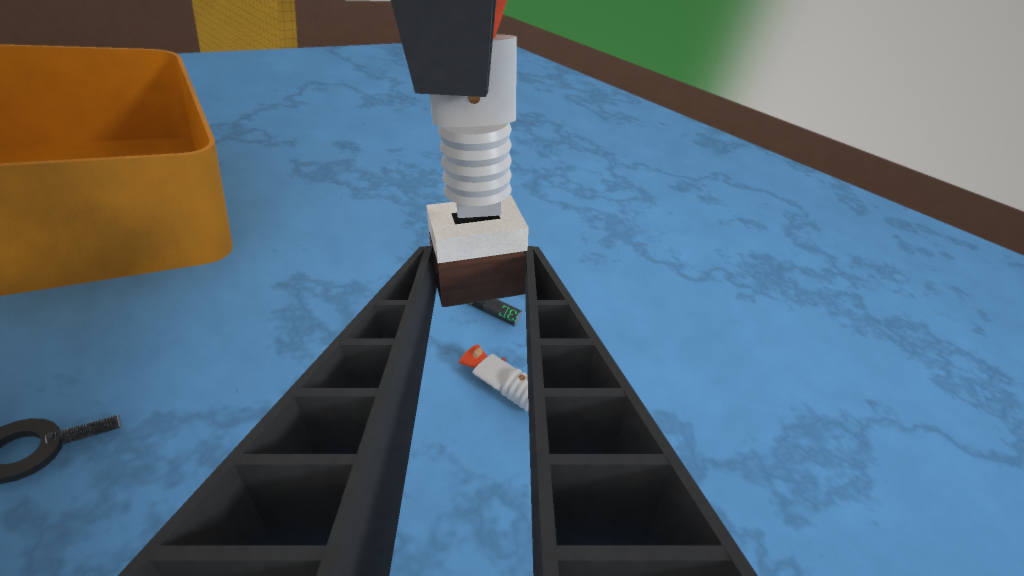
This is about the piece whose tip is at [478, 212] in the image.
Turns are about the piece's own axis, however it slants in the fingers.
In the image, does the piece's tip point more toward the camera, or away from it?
Away

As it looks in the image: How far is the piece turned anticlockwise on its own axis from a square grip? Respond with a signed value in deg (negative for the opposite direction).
11.4
